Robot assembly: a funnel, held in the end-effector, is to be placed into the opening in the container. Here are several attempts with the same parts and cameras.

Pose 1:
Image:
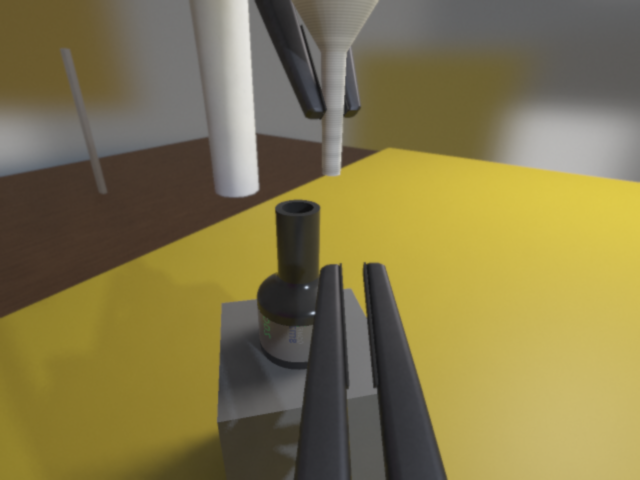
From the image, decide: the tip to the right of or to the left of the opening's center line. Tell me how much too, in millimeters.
11 mm right

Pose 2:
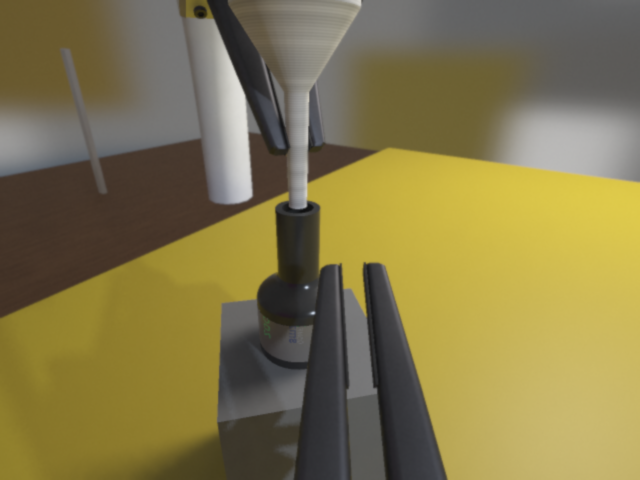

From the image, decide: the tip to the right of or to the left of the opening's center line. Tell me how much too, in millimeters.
0 mm

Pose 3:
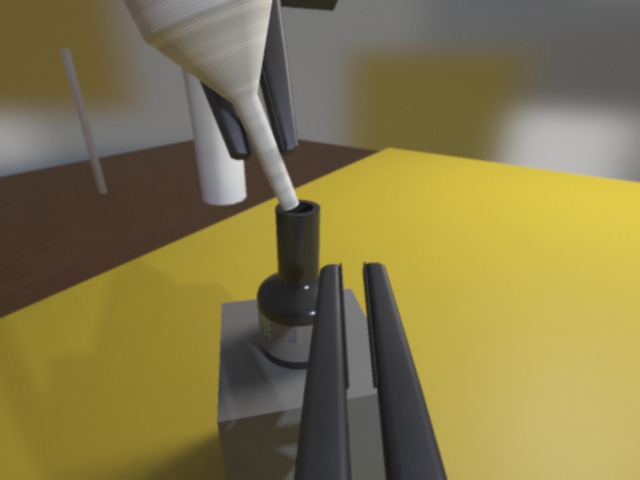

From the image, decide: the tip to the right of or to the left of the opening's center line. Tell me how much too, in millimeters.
3 mm left

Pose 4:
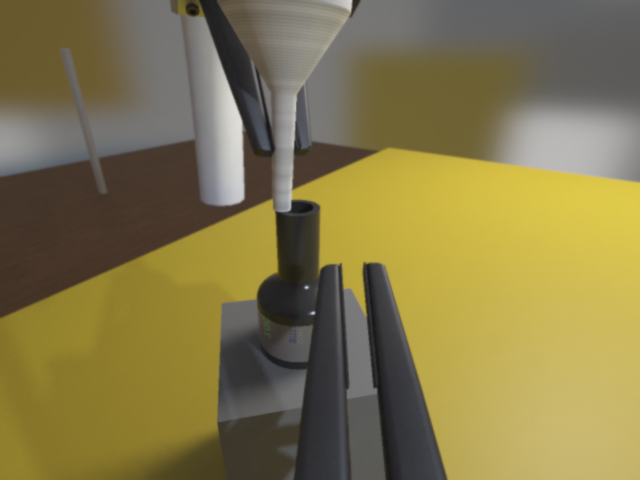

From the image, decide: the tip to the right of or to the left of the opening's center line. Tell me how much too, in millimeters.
6 mm left

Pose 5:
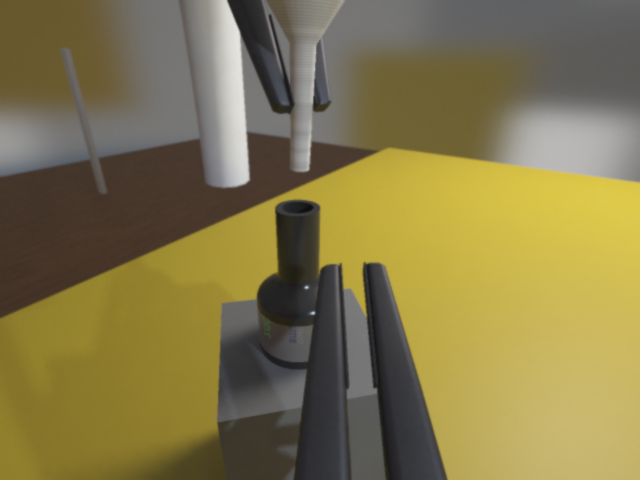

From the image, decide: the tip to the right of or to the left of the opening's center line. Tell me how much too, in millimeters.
1 mm right
